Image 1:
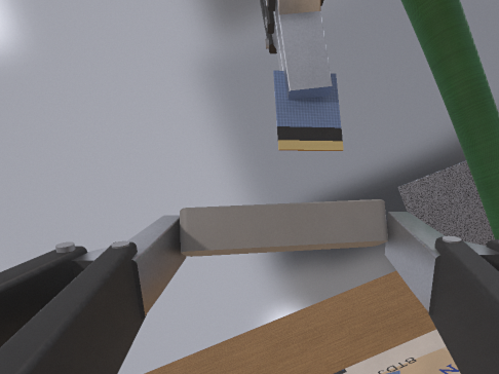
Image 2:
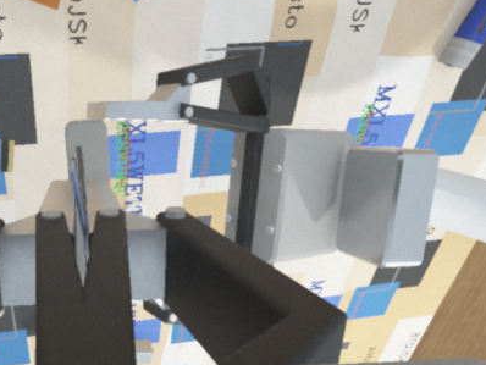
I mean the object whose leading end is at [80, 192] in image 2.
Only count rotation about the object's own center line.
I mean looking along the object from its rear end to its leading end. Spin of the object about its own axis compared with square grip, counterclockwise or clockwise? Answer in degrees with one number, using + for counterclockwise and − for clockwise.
8

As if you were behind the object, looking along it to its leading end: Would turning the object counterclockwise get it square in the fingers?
No

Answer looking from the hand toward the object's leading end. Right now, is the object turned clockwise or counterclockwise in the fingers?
Counterclockwise
